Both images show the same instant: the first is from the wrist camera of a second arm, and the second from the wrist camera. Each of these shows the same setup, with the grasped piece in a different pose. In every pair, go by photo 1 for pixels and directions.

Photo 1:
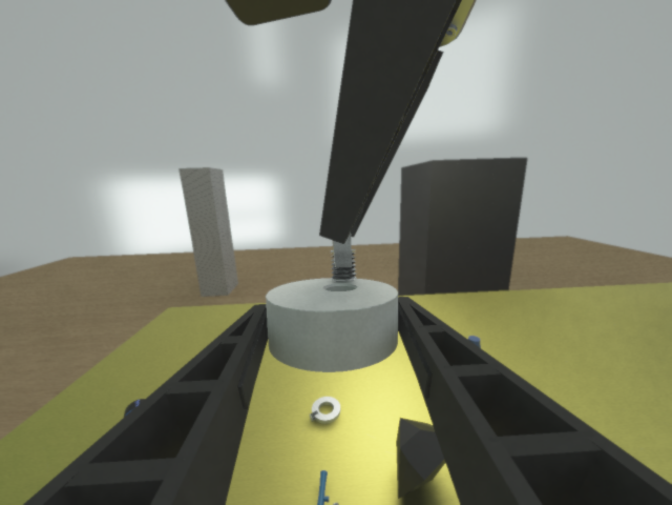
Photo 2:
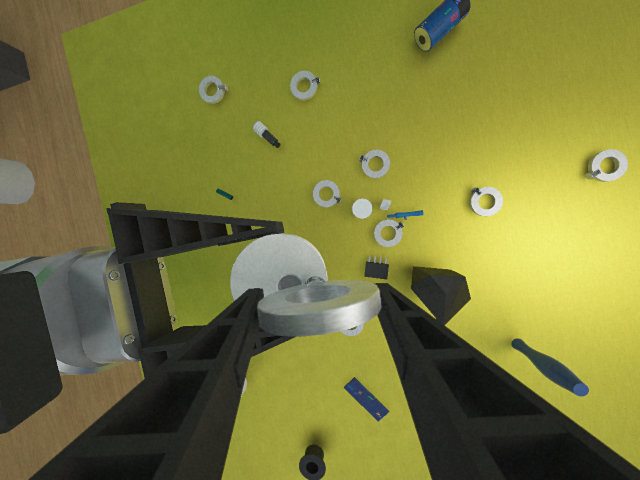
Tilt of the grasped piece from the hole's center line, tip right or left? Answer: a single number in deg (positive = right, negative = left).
+1
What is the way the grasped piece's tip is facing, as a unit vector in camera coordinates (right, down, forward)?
[0.05, 1.00, 0.04]

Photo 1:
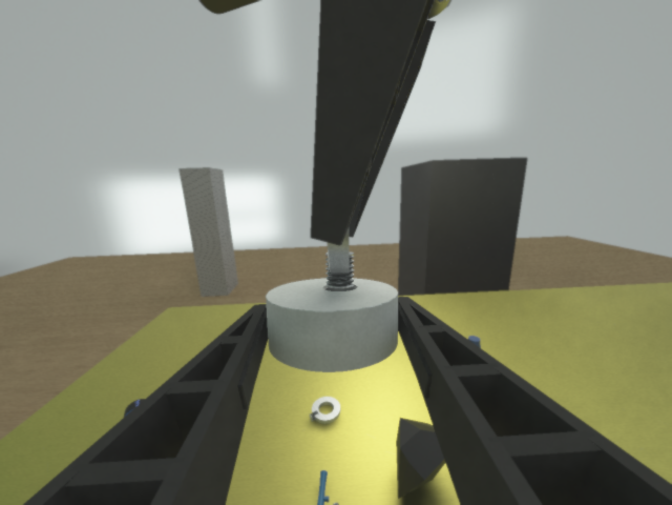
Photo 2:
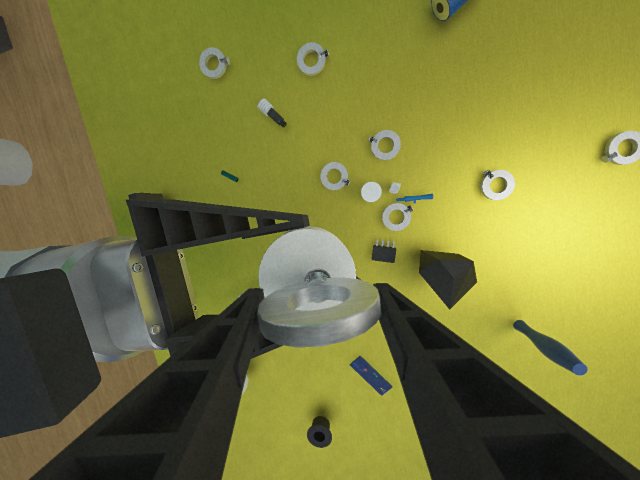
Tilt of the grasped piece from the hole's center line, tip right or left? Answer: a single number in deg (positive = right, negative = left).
0
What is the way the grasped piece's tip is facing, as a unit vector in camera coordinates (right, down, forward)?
[0.02, 1.00, 0.10]

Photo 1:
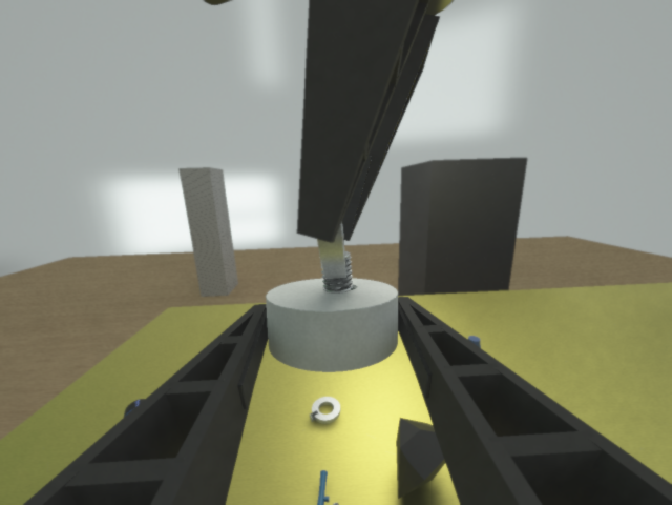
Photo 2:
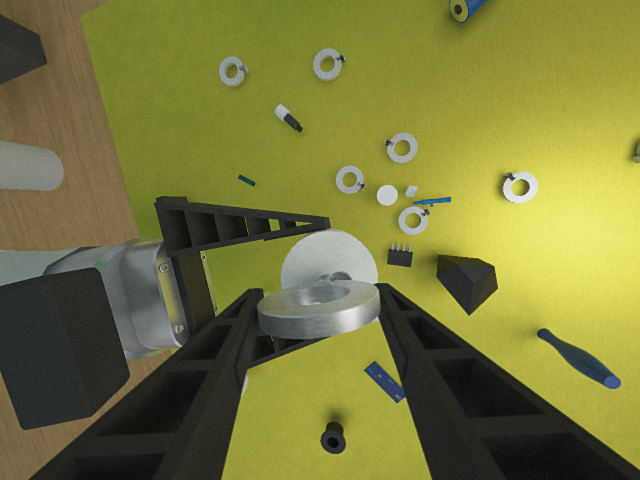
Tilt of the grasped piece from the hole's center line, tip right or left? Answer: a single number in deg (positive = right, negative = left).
+4
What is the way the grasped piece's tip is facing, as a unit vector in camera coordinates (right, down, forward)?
[0.09, 0.97, 0.22]
